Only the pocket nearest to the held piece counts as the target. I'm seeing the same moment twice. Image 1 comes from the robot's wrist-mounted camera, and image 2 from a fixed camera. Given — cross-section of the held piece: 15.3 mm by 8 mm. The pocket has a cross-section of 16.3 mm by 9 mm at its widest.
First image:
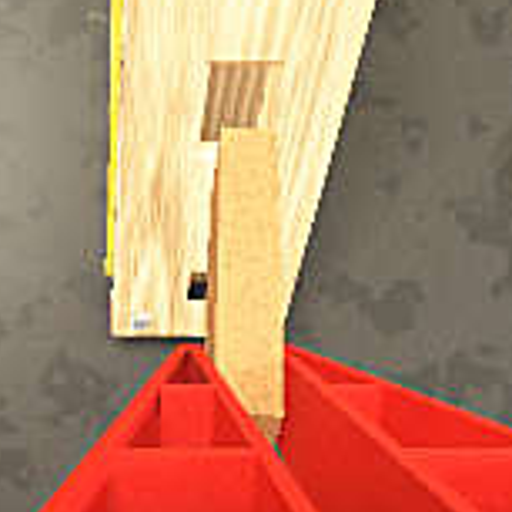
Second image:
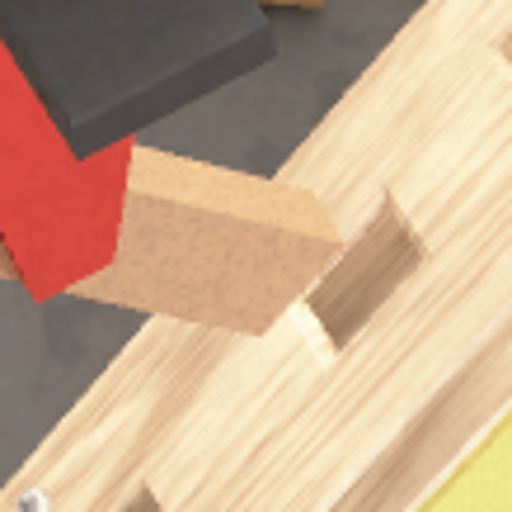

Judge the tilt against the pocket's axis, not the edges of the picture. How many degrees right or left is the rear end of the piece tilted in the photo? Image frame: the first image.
4° left.

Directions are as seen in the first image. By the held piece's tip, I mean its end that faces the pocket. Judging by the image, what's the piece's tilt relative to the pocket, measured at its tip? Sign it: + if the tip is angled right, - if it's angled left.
4°
